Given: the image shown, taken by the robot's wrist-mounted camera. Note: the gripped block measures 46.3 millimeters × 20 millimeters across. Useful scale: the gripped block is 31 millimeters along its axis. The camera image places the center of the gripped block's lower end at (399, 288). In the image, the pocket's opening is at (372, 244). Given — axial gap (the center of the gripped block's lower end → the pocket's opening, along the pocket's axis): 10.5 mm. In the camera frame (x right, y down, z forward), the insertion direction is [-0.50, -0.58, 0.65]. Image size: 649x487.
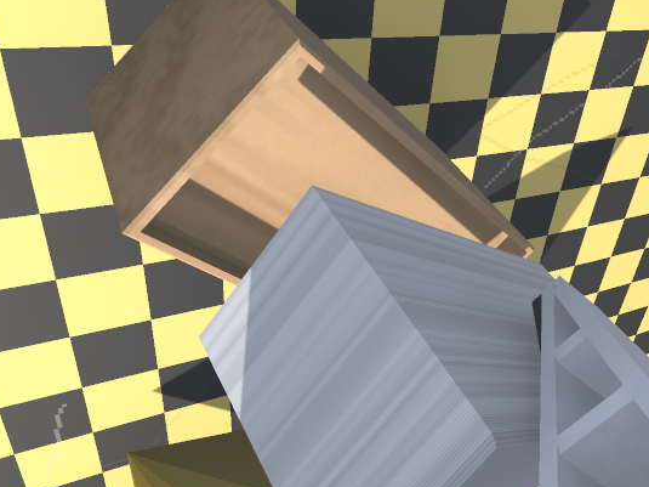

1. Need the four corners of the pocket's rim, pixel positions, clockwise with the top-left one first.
(300, 56), (527, 252), (417, 362), (140, 231)

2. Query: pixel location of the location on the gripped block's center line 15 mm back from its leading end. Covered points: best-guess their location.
(466, 378)

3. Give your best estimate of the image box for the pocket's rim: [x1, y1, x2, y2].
[140, 56, 527, 362]

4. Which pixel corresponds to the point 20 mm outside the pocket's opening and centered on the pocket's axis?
(440, 342)

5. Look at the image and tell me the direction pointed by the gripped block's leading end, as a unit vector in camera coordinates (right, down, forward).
[-0.56, -0.65, 0.51]

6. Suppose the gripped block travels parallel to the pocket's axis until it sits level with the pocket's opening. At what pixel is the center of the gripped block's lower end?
(367, 240)

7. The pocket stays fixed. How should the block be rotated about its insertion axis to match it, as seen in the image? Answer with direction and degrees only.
clockwise 10 degrees

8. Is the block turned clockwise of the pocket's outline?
No.

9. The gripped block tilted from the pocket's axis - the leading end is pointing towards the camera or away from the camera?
towards

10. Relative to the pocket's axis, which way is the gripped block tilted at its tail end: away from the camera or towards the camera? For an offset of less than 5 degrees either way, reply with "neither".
away

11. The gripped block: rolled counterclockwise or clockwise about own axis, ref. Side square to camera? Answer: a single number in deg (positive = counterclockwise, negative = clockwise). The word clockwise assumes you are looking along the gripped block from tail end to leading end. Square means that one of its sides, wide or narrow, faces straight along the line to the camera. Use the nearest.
25

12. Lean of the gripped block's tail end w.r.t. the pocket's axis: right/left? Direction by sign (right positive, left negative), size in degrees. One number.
2

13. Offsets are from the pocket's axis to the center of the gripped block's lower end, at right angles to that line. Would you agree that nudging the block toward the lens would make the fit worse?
Yes

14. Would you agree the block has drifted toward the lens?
Yes
